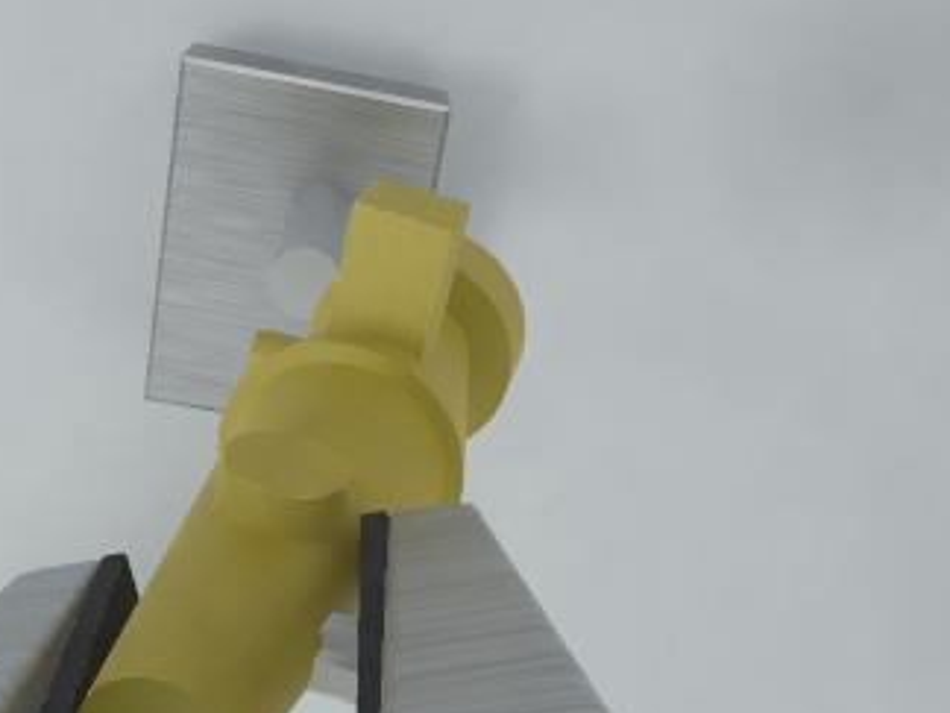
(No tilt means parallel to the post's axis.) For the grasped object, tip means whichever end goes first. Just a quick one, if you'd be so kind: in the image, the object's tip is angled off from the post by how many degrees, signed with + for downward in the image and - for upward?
-3°
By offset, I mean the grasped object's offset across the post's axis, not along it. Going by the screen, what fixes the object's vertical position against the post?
Bring it lower
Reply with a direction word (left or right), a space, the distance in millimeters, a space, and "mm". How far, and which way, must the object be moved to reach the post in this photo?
left 14.6 mm
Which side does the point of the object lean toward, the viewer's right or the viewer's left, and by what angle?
The viewer's right, 14°
